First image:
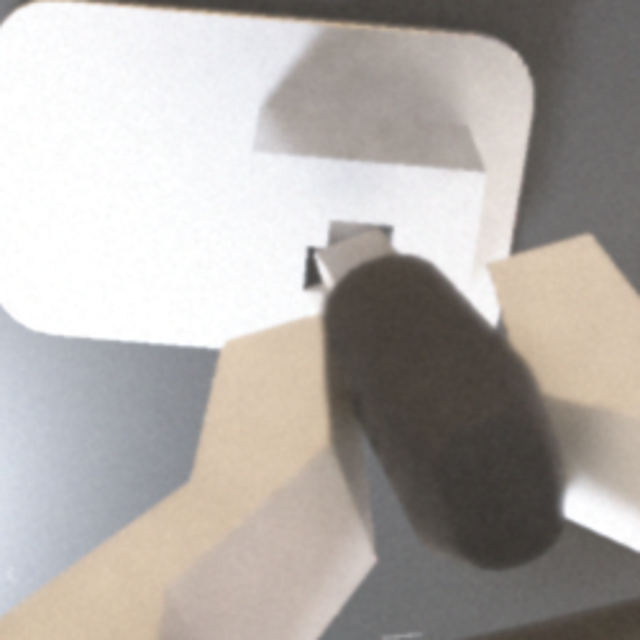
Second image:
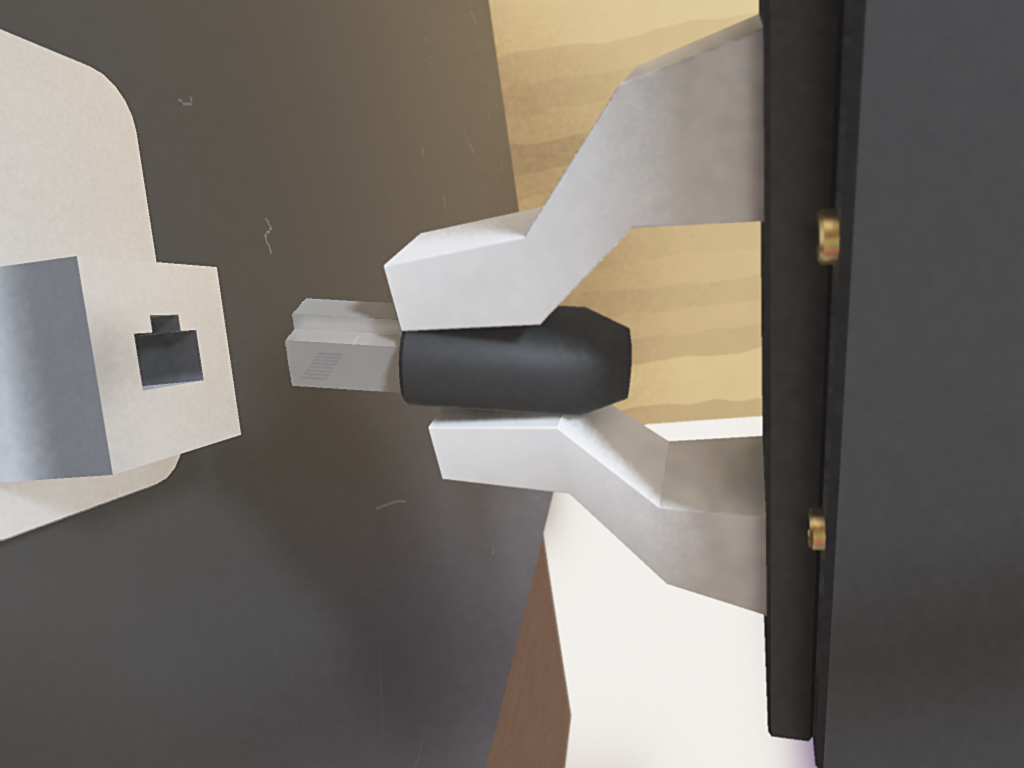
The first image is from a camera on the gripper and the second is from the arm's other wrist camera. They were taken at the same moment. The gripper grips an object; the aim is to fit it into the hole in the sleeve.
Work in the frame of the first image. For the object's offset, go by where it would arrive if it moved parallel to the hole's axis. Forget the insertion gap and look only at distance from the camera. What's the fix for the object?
Move it away from the camera.
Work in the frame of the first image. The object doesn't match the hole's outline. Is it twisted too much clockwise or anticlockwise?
anticlockwise
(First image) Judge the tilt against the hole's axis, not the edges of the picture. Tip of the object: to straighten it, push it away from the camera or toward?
Toward
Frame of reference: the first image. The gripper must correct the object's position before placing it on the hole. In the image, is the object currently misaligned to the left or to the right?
To the right
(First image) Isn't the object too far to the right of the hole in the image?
Yes
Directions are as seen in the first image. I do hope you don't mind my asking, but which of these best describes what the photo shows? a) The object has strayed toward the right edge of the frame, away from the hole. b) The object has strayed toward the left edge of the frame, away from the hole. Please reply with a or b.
a
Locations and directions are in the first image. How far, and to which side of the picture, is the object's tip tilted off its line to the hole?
10° to the left
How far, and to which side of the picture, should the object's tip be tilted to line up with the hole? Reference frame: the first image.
10° to the right
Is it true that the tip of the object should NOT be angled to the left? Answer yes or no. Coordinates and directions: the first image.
yes
